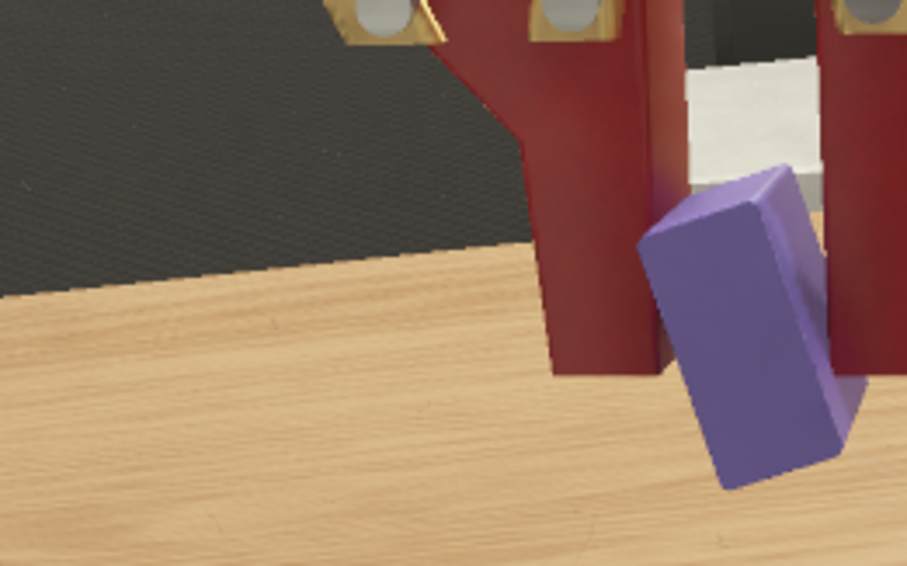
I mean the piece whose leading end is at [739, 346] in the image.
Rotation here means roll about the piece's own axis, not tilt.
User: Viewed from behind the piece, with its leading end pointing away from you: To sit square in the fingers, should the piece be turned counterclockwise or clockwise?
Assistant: Counterclockwise
